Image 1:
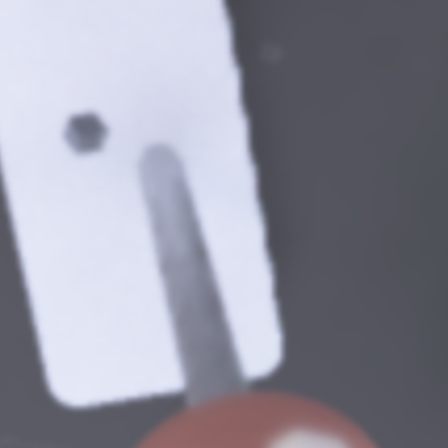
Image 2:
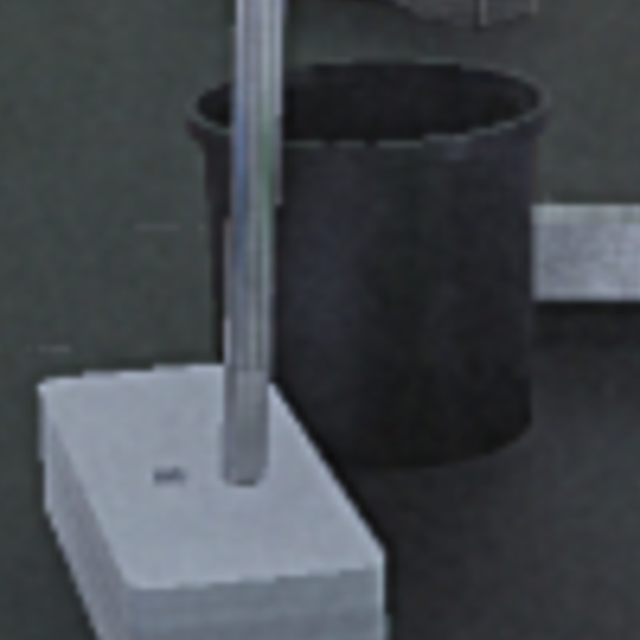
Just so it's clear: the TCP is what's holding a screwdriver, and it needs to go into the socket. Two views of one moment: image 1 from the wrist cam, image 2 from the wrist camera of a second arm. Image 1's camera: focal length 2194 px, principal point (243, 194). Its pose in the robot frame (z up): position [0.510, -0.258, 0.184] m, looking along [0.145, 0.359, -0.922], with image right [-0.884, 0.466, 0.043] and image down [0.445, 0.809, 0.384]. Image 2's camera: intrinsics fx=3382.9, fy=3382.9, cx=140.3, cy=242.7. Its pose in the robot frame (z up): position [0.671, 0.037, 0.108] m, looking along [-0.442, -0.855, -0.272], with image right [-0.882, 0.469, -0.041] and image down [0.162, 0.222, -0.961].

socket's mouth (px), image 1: (85, 133)
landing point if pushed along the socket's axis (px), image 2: (243, 483)
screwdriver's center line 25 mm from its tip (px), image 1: (184, 261)
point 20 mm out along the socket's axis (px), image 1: (79, 229)
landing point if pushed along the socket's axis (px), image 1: (159, 161)
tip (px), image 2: (243, 480)
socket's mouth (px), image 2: (170, 476)
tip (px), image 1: (159, 162)
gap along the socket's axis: 0.3 mm
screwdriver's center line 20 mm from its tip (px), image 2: (251, 246)
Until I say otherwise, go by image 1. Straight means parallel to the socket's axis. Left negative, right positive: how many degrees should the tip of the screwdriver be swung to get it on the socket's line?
3.7°
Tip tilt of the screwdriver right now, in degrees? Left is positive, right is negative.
+3.7°
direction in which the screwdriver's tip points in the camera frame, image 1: [-0.11, -0.30, 0.95]
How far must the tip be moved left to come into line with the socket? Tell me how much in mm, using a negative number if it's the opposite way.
+6.2
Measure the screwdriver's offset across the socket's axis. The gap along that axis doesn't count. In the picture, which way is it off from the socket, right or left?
right
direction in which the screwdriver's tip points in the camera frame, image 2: [-0.03, 0.98, 0.19]
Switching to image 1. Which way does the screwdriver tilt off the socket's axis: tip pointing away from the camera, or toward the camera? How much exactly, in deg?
away, 5.0°
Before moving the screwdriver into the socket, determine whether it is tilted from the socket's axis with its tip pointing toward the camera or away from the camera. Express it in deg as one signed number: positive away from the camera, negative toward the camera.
+5.0
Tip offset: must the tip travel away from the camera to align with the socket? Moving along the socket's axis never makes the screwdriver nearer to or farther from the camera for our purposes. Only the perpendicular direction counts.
no
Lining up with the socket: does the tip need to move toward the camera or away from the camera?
toward
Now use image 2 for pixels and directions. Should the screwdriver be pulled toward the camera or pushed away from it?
pushed
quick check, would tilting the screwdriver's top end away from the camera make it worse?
yes
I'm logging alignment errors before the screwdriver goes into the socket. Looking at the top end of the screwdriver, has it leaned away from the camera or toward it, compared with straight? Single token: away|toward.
away
